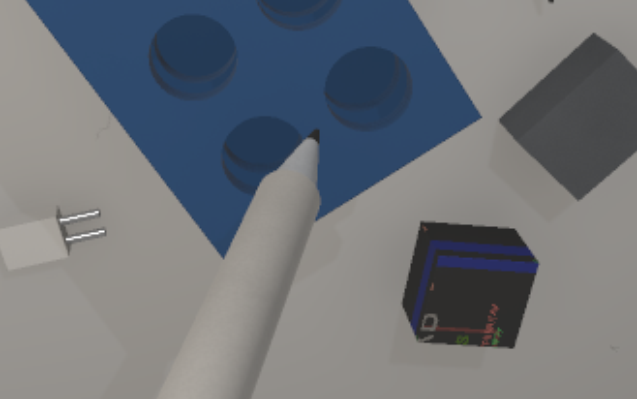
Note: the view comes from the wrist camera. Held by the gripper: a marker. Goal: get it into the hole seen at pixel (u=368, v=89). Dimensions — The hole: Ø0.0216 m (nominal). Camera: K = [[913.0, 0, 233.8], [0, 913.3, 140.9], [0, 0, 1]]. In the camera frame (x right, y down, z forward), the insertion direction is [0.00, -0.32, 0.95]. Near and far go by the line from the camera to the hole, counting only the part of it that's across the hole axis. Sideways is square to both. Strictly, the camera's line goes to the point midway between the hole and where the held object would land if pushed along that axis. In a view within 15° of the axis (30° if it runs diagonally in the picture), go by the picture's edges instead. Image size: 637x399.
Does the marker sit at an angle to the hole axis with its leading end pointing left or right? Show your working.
Leading end at (316, 130)
50 mm back along its center line: (268, 245)
If it were straight, that would be at (339, 209)
The difference has a component of 80.6 px left
At about 5.06 px/mm, that's 80.6 / 5.06 = 15.9 mm
Its rear end leans asin(15.9 / 50) = 19° that way, so its leading end points right
So: right

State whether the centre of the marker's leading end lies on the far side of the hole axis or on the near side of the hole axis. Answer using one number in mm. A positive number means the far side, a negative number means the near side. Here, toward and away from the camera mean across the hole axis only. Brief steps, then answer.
Leading end at (316, 130), hole at (368, 89)
Gap along the axis ≈ 2.7 mm
Pushed straight in, it lands at (315, 127)
Its miss has a component of 15.1 px to the far side
Scale that way ≈ 3.86 px/mm
Offset = 15.1 / 3.86 = 3.9 mm
So: 3.9

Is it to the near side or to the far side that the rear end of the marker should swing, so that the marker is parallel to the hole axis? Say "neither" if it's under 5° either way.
neither

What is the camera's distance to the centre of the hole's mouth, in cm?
22.7 cm

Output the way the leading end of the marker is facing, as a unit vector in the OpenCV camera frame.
[0.27, -0.47, 0.84]

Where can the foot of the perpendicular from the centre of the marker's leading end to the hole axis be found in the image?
(370, 92)
